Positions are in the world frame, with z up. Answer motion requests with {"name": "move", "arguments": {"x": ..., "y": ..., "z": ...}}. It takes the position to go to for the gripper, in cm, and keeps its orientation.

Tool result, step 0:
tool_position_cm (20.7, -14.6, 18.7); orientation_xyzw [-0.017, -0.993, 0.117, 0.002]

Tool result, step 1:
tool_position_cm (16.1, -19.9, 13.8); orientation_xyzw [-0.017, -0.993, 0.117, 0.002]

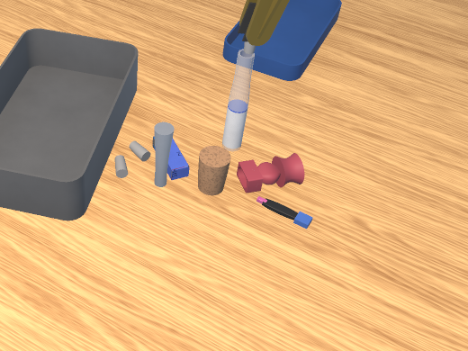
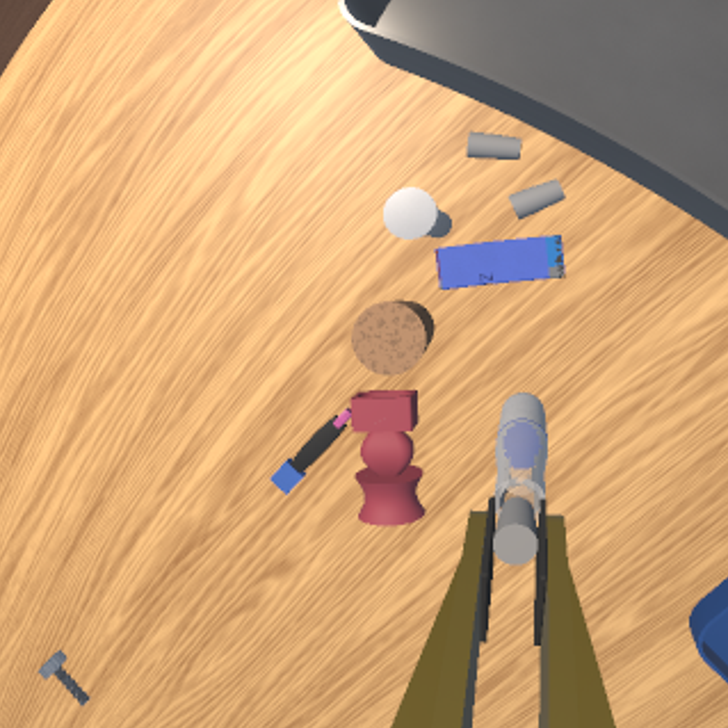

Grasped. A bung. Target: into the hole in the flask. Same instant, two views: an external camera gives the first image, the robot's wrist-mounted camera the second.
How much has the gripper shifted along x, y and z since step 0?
(-4.6, -5.3, -4.9)

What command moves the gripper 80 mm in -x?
{"name": "move", "arguments": {"x": 8.1, "y": -19.9, "z": 13.8}}
